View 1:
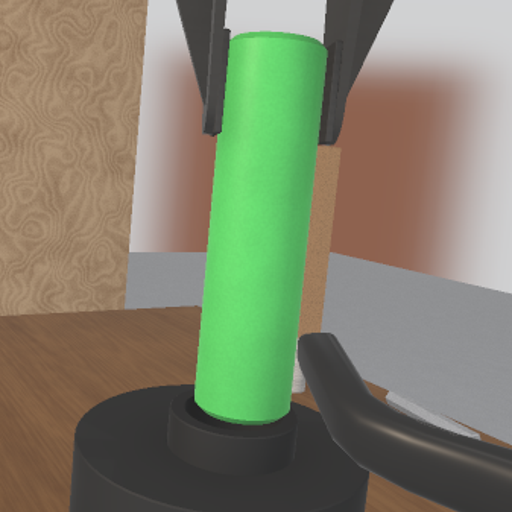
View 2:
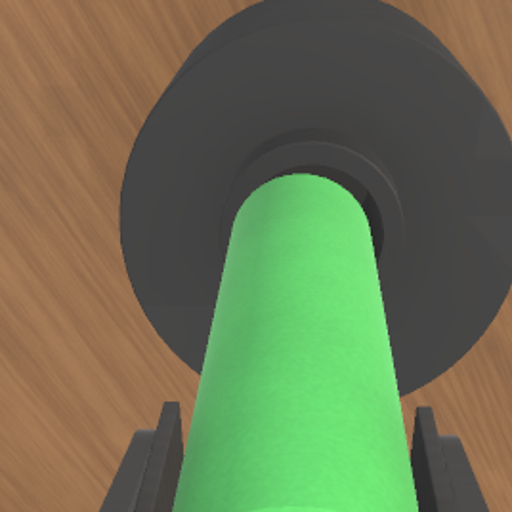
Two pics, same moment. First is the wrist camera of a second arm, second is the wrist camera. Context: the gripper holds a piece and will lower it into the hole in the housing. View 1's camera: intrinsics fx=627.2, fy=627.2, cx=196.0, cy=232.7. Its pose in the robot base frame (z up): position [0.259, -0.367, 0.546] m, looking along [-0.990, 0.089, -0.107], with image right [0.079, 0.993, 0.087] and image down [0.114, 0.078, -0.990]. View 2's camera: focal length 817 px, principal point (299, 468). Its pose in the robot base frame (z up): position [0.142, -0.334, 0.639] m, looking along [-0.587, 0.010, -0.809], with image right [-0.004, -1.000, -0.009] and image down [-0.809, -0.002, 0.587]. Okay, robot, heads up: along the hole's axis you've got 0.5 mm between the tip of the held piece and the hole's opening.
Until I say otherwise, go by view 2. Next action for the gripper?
Shift the piece 2.2 mm right. Then push it straight in.
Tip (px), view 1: (241, 407)
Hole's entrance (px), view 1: (233, 409)
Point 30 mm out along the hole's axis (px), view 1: (243, 311)
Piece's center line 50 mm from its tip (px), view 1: (257, 241)
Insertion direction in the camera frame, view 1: [-0.09, 0.99, 0.11]
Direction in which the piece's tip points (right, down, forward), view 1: [-0.09, 0.99, 0.10]
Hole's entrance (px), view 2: (311, 238)
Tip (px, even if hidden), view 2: (301, 241)
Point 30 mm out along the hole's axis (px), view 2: (312, 298)
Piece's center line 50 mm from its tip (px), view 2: (298, 357)
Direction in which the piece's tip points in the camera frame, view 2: [0.01, -0.59, 0.81]
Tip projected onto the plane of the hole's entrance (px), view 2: (301, 240)
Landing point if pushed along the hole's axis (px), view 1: (241, 409)
